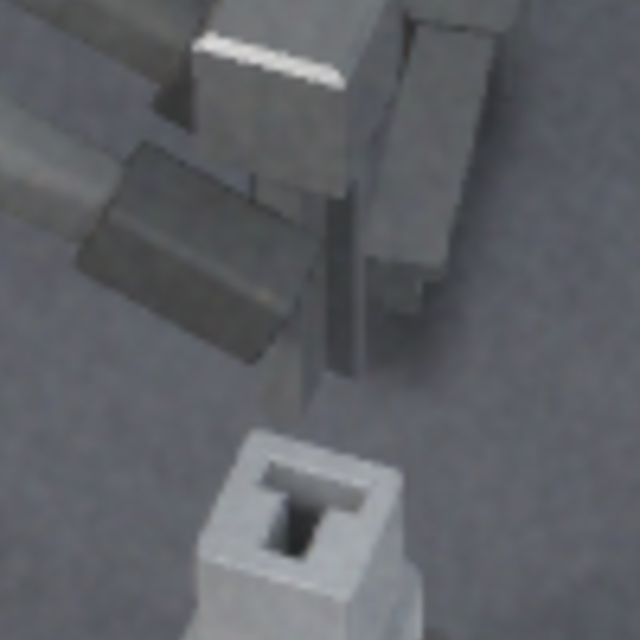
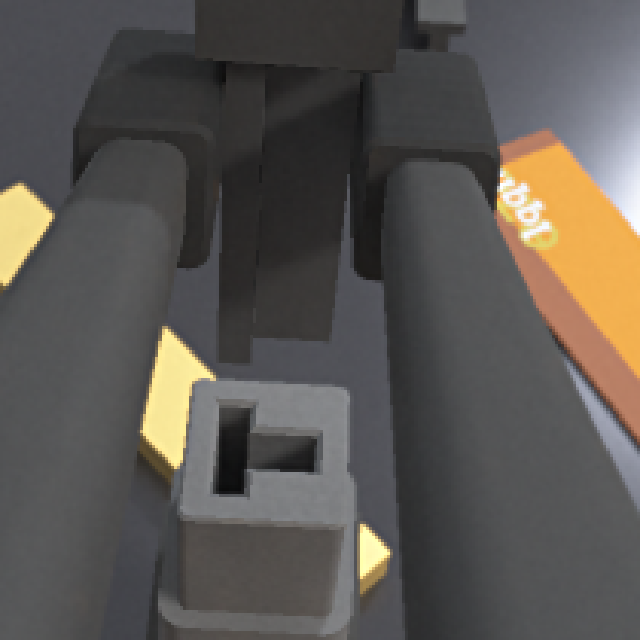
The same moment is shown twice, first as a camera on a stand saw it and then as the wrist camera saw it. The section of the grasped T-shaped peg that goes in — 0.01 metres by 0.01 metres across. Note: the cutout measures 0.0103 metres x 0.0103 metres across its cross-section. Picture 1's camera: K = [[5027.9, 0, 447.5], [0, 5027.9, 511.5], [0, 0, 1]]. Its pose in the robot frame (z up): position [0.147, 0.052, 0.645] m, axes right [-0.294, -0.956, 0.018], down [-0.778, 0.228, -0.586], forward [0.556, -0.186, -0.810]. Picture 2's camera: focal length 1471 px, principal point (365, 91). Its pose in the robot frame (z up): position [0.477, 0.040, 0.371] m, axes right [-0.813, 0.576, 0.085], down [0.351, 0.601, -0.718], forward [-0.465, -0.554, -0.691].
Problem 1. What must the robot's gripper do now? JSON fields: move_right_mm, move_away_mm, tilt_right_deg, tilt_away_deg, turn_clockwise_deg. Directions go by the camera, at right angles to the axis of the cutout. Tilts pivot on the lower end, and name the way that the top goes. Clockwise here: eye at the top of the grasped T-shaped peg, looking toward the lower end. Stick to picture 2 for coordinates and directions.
{"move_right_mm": -0.1, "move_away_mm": 0.0, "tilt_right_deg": 0, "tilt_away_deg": 0, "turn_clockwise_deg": 0}
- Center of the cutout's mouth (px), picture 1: (300, 510)
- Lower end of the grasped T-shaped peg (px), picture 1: (298, 381)
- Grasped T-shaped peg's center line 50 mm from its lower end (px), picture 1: (296, 35)
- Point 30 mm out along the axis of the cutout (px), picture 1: (298, 324)
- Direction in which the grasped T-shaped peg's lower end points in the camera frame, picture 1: [-0.02, 0.58, 0.81]
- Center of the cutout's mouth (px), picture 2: (266, 448)
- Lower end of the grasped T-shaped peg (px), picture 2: (276, 320)
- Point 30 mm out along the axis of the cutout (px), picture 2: (279, 260)
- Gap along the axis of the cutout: 21 mm
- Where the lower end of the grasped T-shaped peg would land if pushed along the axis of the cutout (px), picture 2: (267, 449)
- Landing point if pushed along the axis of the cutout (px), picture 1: (299, 511)
